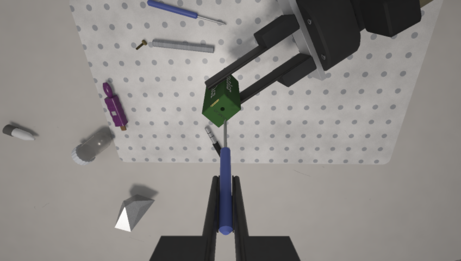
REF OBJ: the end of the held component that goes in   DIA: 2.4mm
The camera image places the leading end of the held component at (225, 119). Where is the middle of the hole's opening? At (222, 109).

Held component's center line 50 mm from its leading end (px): (225, 164)
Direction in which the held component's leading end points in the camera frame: [-0.02, -0.60, 0.80]
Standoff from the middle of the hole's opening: 16 mm
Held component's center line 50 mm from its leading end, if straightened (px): (224, 162)
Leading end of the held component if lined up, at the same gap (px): (222, 119)
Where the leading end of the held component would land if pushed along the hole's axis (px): (225, 109)
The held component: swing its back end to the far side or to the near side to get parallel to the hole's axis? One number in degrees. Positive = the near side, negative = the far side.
2
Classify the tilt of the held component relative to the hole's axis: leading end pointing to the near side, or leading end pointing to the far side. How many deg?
Near side, 2°
